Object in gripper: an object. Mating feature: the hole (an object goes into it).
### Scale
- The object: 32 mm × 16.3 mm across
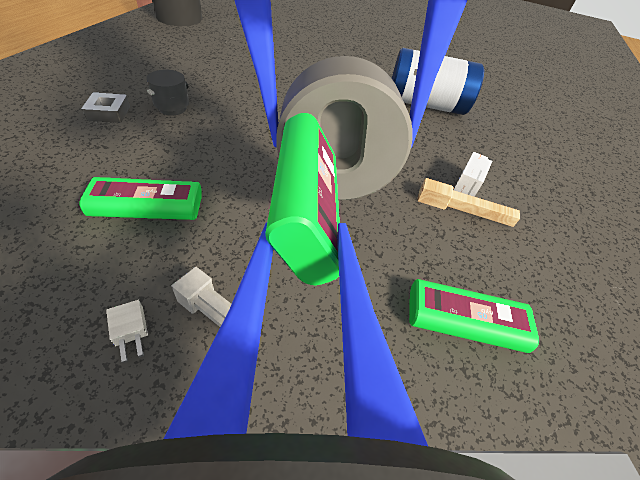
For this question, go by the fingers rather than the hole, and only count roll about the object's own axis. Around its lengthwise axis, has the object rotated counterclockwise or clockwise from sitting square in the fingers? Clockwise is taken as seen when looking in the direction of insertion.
Counterclockwise

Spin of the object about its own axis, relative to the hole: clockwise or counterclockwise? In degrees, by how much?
Counterclockwise, 27°

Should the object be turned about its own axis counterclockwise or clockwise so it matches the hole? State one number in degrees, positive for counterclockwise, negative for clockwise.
-27

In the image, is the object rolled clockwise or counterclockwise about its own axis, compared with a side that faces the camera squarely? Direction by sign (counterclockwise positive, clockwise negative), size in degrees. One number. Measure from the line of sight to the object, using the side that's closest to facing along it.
30

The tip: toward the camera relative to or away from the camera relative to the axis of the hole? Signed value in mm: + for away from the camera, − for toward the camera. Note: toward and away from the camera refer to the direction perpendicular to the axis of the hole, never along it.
-3.5

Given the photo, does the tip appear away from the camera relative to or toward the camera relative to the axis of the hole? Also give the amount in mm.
Toward, 3.5 mm

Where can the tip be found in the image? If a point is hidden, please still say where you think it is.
(310, 143)

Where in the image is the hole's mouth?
(341, 139)

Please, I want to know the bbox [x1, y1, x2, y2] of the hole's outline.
[320, 102, 364, 171]

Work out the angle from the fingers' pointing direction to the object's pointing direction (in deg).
0°

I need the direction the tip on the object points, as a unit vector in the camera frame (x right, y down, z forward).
[0.00, -0.68, 0.73]

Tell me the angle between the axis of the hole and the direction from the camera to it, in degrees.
27°

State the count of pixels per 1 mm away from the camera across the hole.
1.8

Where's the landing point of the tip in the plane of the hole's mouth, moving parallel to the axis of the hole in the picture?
(311, 133)

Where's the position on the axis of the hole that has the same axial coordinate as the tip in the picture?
(342, 149)
